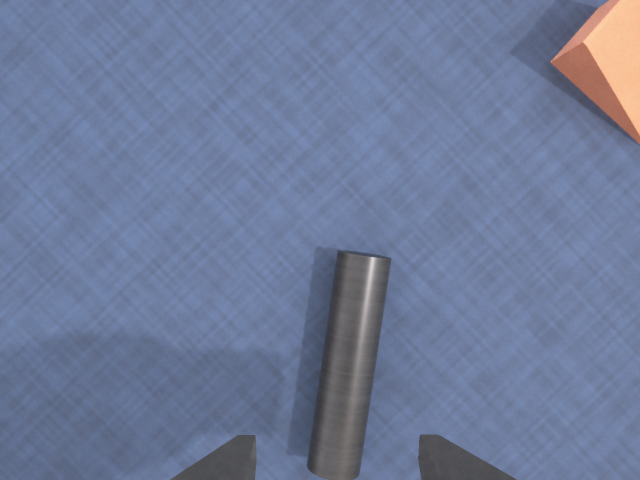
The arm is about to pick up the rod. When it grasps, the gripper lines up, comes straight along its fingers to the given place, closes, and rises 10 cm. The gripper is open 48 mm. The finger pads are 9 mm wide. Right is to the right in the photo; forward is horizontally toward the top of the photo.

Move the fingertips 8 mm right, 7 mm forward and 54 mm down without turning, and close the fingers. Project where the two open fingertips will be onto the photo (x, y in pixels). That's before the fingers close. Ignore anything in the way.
[289, 374] and [414, 374]

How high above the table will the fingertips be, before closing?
25 mm

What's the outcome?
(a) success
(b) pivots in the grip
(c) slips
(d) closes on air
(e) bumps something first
d

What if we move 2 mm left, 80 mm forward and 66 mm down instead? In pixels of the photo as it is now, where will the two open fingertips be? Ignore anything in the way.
[266, 185] and [387, 185]

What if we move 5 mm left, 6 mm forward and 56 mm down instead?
[257, 376] and [381, 376]
